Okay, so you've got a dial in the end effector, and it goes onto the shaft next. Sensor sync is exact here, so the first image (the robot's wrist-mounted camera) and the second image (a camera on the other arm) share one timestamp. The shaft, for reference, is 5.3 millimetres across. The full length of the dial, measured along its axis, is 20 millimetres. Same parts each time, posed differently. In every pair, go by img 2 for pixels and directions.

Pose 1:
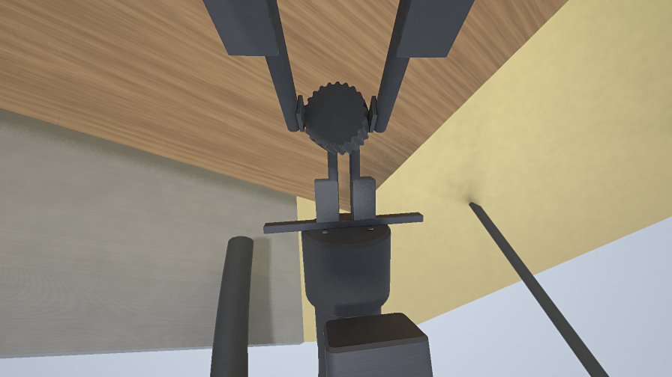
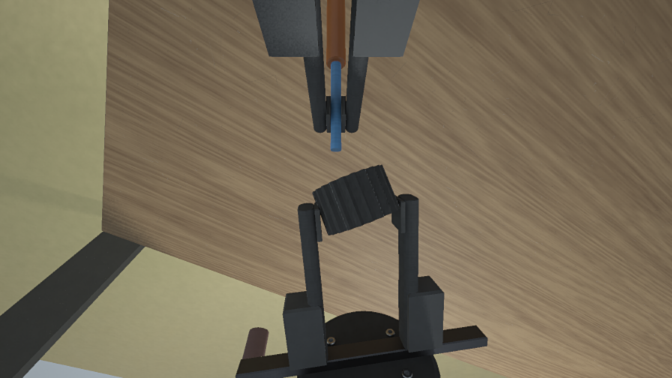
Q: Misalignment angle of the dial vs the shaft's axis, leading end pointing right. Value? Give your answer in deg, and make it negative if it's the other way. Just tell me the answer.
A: -21
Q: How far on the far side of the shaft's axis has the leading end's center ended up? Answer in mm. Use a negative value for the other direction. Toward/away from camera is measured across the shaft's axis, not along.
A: -4.8
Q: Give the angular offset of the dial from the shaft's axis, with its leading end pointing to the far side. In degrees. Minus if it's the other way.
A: -6
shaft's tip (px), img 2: [336, 150]
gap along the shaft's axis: 15.9 mm

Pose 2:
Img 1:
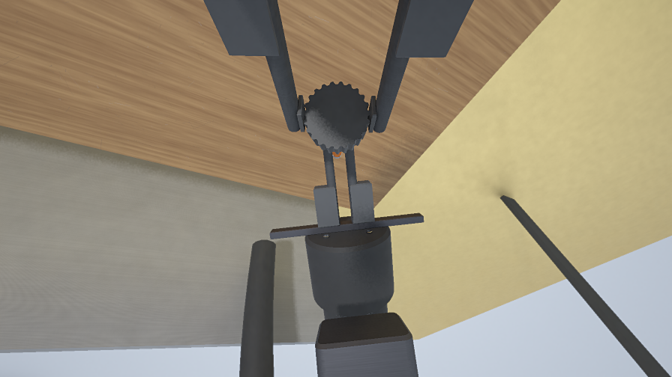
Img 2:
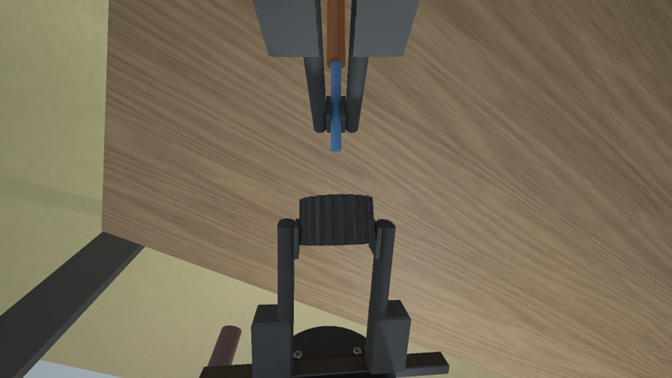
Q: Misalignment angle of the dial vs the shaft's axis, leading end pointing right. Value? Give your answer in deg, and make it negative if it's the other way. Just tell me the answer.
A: -2
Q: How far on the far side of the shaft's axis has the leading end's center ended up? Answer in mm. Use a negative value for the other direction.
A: 0.0
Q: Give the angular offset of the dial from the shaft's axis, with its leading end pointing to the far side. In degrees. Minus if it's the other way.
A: 0
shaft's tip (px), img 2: [336, 150]
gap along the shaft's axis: 24.3 mm

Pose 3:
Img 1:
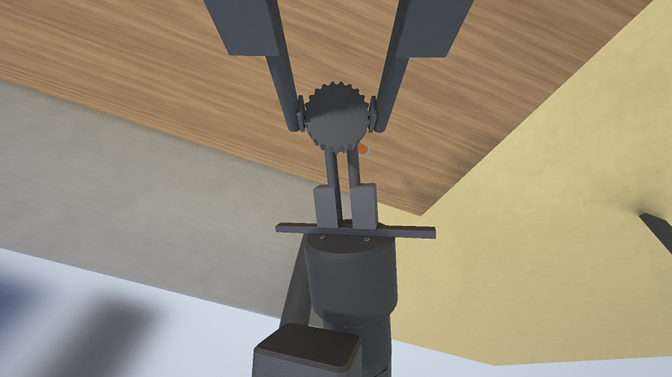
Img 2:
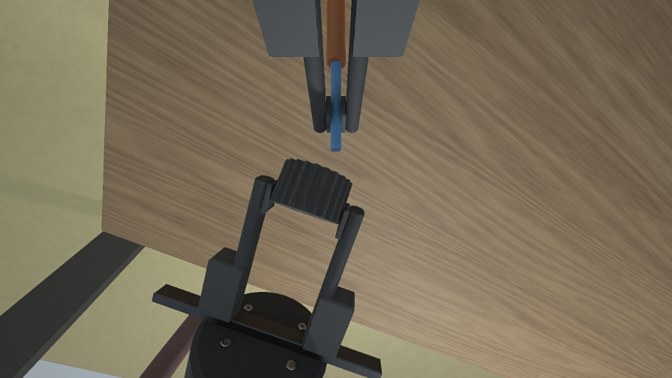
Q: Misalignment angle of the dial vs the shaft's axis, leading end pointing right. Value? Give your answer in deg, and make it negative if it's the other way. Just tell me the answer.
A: 19
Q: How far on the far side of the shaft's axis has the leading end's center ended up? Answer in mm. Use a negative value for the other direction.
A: 1.3
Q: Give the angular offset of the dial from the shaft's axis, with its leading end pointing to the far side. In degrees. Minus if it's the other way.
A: -1
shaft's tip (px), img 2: [336, 150]
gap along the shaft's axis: 11.5 mm

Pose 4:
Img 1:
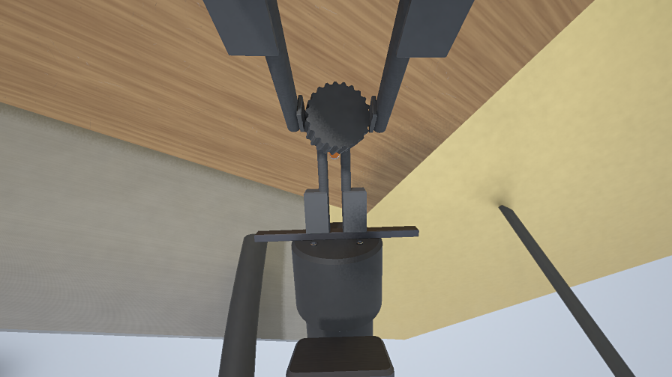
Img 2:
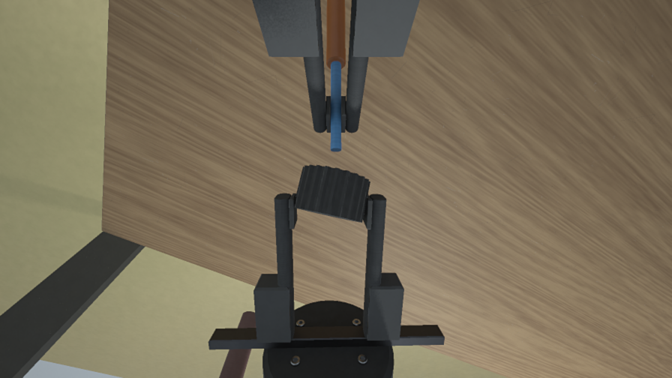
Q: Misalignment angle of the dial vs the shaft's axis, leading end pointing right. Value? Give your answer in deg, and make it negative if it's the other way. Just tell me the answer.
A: 12
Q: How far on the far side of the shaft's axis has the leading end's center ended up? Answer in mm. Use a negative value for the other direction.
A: 4.2
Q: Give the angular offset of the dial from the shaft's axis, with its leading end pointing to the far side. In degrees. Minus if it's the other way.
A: -3
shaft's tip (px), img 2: [336, 150]
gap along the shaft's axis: 11.7 mm

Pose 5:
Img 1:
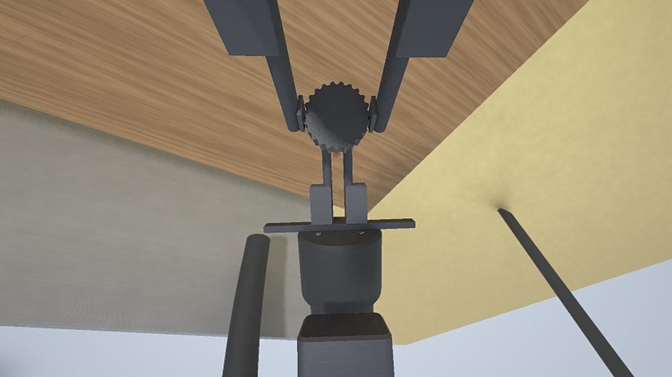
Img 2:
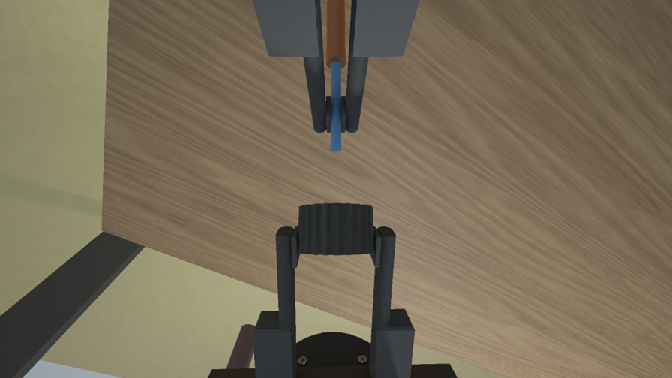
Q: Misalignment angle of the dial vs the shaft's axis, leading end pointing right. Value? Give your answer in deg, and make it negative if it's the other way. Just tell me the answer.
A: 0
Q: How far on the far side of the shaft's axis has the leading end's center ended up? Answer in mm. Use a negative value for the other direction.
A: 0.0
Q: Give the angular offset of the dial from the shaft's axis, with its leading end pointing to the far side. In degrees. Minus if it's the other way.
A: 0
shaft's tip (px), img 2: [336, 150]
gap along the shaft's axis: 27.9 mm

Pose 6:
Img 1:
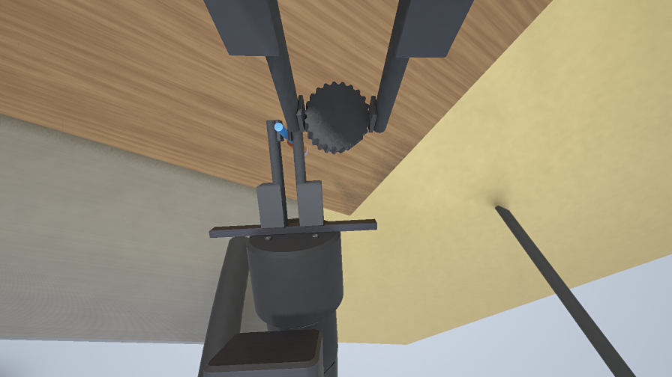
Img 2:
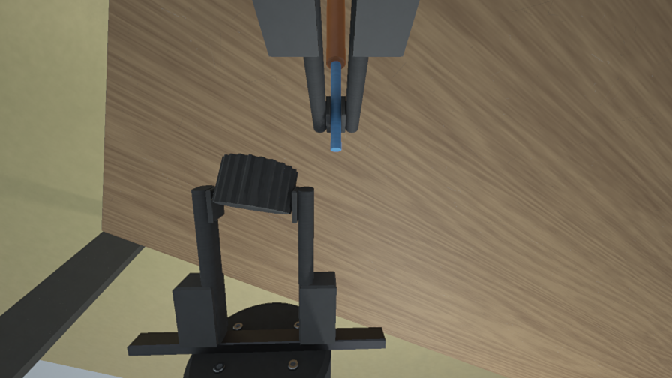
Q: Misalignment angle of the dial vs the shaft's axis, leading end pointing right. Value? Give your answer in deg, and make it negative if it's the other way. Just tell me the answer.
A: 7
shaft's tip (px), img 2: [336, 150]
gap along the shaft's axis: 9.2 mm
